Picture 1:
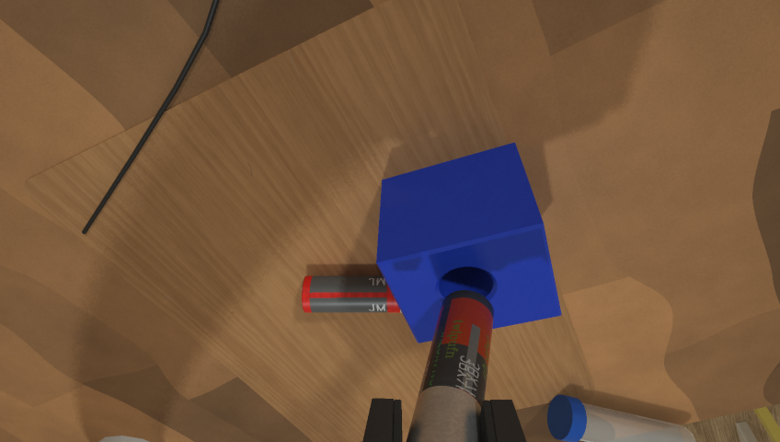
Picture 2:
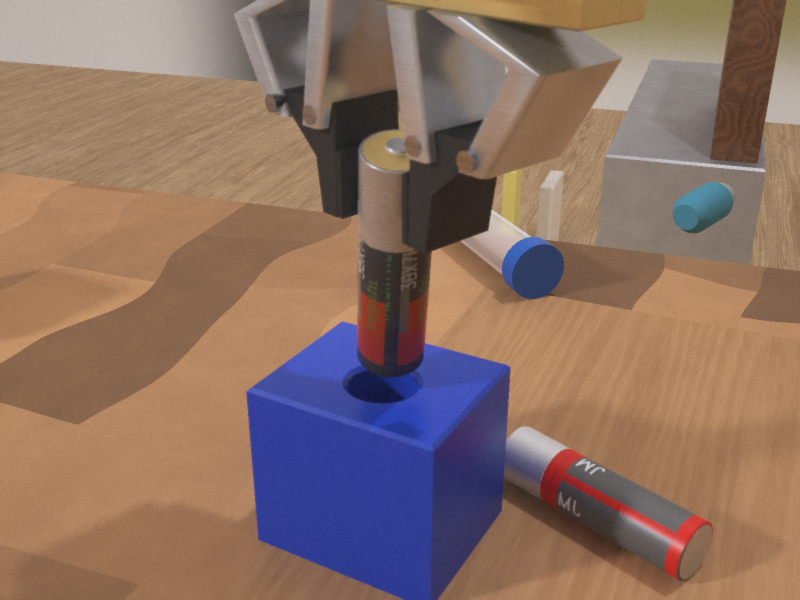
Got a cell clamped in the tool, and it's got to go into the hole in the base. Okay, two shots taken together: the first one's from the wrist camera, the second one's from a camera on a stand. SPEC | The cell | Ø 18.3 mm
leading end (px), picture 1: (467,310)
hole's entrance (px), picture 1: (466,288)
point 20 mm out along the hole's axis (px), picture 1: (472,334)
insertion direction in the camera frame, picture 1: [0.03, -0.63, 0.77]
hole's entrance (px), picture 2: (382,381)
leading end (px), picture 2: (390,353)
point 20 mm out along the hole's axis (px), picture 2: (382,316)
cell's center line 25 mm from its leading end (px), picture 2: (393,284)
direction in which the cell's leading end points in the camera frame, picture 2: [-0.04, 0.75, 0.66]
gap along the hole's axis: 7.7 mm
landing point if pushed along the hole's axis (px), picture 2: (390,378)
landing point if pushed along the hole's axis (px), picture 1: (465,293)
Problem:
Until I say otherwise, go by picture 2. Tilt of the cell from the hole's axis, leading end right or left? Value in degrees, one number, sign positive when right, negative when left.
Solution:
-2
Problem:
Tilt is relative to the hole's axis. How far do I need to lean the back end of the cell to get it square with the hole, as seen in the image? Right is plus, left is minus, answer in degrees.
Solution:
-2°
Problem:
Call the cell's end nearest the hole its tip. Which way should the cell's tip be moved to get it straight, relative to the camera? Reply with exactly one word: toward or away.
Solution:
toward
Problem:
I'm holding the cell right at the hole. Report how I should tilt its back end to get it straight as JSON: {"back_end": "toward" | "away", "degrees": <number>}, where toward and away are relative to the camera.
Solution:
{"back_end": "away", "degrees": 16}
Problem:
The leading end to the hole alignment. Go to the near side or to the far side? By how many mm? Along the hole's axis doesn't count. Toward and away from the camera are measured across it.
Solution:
1.8 mm to the near side
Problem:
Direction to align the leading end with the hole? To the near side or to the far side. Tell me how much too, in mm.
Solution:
1.8 mm to the near side
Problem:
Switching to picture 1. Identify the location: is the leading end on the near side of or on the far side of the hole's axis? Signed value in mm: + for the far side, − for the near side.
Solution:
2.7
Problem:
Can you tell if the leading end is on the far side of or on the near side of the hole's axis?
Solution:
far side
